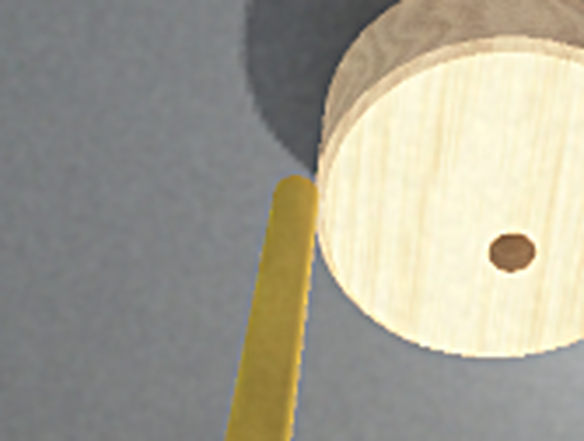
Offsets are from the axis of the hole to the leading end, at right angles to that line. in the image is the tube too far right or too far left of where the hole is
too far left
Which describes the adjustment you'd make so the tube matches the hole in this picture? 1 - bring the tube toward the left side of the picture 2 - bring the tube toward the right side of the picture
2
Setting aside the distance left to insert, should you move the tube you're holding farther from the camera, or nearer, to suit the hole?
Farther
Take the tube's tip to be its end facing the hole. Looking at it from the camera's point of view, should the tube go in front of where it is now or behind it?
behind
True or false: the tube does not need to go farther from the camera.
False
